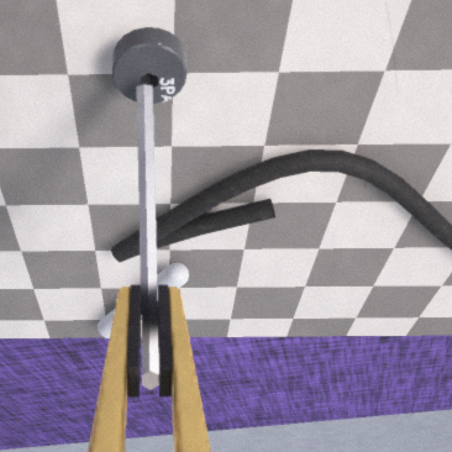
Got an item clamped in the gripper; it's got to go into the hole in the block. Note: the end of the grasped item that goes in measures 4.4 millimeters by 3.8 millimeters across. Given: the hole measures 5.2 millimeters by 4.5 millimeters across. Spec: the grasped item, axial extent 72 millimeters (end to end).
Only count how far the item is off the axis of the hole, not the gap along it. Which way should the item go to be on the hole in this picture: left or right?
right
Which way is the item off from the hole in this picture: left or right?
left
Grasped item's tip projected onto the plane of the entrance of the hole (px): (144, 82)
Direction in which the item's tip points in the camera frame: [-0.02, -0.99, 0.12]
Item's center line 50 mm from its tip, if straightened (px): (143, 258)
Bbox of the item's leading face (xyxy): [136, 83, 152, 89]
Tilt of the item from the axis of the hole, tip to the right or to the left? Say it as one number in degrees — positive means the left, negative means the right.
1
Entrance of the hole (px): (149, 81)
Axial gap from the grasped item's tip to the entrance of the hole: 1.7 mm
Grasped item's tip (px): (144, 86)
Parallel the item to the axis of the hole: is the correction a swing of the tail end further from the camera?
No
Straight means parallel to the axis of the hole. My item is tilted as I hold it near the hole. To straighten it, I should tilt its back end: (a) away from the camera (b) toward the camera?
b
